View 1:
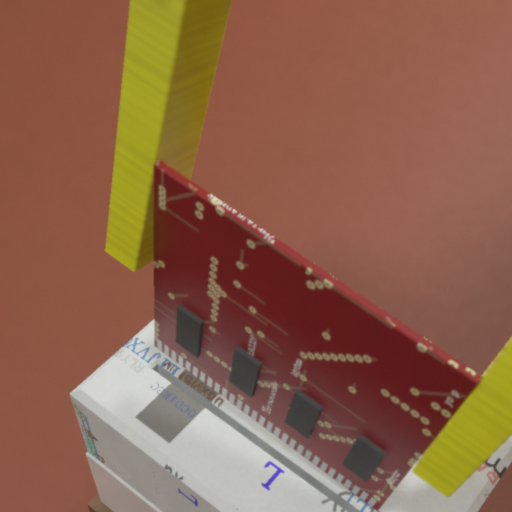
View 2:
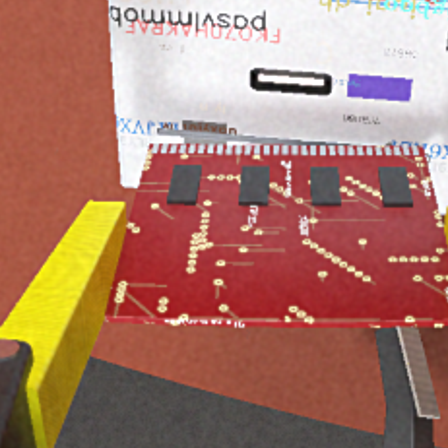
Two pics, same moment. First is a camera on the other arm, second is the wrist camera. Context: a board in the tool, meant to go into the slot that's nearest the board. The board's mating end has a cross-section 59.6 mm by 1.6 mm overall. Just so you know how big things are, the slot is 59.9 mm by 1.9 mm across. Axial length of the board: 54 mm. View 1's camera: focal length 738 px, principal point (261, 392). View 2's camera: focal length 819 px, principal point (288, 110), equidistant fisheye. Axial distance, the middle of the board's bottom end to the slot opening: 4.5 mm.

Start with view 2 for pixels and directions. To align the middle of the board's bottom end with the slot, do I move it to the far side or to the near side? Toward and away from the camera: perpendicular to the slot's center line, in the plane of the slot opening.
Far side
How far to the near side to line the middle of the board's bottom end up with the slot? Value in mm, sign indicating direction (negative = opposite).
-1.9
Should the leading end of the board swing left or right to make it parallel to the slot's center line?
Right
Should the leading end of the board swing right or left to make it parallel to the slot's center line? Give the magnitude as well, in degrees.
5 degrees right
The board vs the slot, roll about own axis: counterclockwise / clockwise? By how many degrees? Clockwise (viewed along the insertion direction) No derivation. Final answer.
2 degrees counterclockwise
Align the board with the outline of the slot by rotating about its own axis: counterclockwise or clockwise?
Clockwise
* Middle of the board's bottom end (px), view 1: (263, 423)
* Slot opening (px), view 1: (257, 439)
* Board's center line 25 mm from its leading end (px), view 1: (281, 363)
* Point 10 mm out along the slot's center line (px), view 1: (259, 416)
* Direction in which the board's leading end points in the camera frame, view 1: [-0.12, 0.47, 0.87]
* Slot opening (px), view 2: (287, 144)
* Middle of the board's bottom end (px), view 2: (286, 147)
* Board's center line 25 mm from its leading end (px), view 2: (285, 217)
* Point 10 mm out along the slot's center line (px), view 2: (283, 169)
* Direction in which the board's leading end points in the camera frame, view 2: [0.00, -0.50, 0.87]
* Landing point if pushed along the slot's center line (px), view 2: (288, 136)
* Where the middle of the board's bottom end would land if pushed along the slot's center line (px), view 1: (262, 433)
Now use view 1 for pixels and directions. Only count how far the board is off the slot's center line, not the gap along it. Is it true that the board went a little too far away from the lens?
Yes
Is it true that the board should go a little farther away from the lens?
No
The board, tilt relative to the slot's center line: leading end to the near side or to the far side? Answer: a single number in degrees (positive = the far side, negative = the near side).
3
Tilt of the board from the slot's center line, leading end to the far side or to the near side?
Far side
